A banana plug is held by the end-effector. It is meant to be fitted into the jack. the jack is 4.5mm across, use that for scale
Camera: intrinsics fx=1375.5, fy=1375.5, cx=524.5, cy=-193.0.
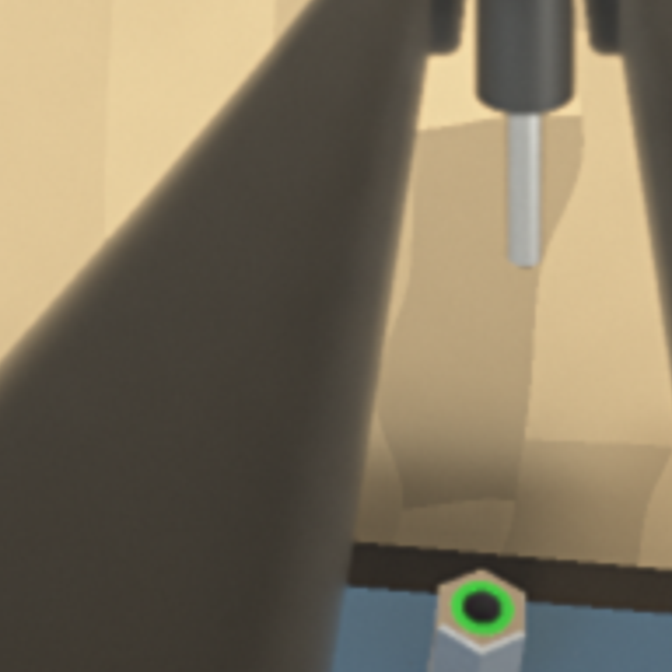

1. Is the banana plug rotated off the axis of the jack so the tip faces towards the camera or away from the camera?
towards
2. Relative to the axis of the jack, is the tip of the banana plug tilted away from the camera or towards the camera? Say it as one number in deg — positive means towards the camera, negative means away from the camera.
2
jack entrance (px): (482, 607)
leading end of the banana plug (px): (524, 260)
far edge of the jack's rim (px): (484, 590)
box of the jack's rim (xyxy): [461, 590, 502, 625]
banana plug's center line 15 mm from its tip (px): (524, 121)
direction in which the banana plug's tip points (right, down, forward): [0.00, 0.97, 0.23]
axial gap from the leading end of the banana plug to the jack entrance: 43.6 mm
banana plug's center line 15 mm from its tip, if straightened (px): (545, 127)
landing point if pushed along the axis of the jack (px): (473, 604)
